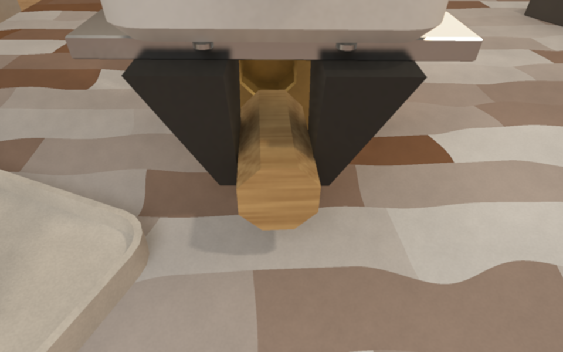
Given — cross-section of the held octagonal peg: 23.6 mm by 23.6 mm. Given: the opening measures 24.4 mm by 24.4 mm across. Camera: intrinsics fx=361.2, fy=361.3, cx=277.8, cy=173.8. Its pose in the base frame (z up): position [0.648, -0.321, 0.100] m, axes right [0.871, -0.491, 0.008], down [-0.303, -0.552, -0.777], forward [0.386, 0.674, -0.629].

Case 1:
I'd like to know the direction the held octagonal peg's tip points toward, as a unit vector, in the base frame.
[0.44, 0.90, -0.02]
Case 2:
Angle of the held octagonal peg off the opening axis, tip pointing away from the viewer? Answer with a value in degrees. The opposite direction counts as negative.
1.4
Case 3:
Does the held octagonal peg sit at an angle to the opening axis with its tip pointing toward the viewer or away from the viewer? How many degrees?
away, 1.4°
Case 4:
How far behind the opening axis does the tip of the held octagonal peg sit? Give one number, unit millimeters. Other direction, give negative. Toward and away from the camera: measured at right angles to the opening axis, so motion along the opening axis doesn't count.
5.0
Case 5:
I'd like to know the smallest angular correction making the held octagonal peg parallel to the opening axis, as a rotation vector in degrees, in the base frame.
[1, -1, -3]
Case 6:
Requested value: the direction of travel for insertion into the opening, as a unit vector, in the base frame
[0.49, 0.87, 0.00]
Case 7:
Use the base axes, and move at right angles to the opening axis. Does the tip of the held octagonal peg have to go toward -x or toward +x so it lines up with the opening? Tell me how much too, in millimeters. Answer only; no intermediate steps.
-x, 1.9 mm
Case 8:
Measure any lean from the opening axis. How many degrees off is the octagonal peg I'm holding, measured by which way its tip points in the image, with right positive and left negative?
-2.7°
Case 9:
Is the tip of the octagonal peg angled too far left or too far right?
Too far left
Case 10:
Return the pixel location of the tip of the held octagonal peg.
(271, 117)
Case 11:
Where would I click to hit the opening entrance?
(267, 71)
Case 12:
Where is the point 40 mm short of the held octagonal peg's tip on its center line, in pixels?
(277, 181)
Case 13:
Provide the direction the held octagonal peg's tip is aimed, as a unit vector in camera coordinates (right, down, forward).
[-0.05, -0.61, 0.79]
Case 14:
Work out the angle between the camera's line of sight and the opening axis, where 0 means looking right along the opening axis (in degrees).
23.2°
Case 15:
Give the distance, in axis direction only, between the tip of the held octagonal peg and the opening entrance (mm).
32.6 mm
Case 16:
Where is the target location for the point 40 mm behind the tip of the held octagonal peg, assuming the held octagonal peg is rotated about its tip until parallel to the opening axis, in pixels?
(270, 183)
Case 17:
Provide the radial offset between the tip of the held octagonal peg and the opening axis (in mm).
5.5 mm
